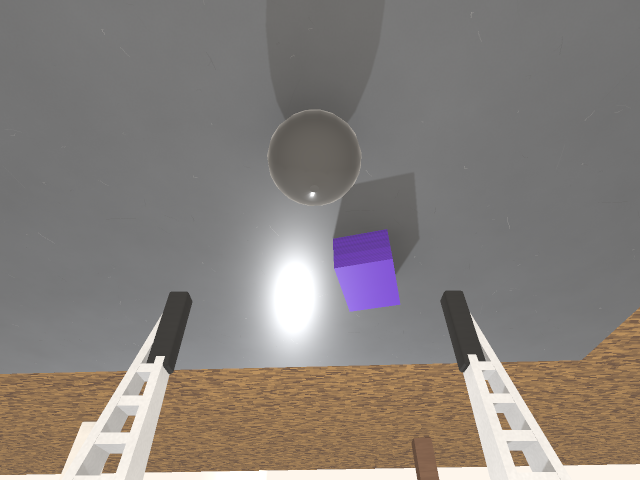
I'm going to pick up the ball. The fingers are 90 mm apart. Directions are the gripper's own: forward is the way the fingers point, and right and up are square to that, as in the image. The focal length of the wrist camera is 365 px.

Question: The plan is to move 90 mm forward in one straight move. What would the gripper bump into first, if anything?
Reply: Nothing

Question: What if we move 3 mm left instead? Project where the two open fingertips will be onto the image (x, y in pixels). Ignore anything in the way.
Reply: [183, 296] and [434, 295]

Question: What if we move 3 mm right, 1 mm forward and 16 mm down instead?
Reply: [210, 316] and [439, 315]

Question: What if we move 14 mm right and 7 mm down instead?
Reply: [234, 307] and [474, 306]

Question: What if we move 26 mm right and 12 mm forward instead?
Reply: [265, 270] and [500, 269]

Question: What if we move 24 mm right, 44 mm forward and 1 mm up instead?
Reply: [267, 211] and [471, 211]

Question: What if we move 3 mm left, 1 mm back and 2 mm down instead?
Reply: [182, 301] and [432, 301]

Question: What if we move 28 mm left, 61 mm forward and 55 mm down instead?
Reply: [191, 261] and [346, 261]
